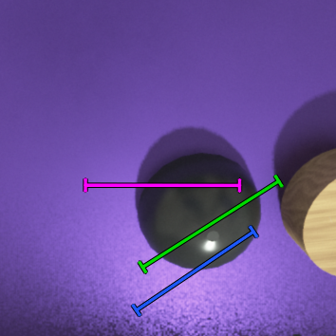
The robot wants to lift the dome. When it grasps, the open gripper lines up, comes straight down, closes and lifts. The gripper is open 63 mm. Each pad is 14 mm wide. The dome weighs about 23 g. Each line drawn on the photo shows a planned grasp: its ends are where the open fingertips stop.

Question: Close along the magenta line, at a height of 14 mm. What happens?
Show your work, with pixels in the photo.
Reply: Open fingertips: (85, 185) and (239, 185)
Way in: a finger hits the dome at (244, 207).
Answer: A finger hits the dome on the way in.
